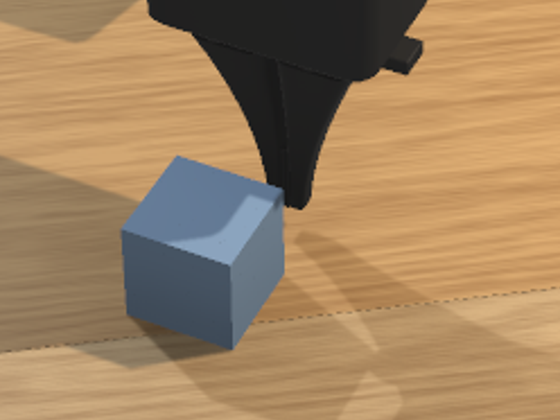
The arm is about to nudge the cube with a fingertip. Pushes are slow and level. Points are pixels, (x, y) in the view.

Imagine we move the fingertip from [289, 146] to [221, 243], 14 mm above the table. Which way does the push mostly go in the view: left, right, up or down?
down

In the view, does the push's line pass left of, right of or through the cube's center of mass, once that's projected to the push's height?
Through it

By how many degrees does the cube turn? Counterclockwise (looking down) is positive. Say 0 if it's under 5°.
0
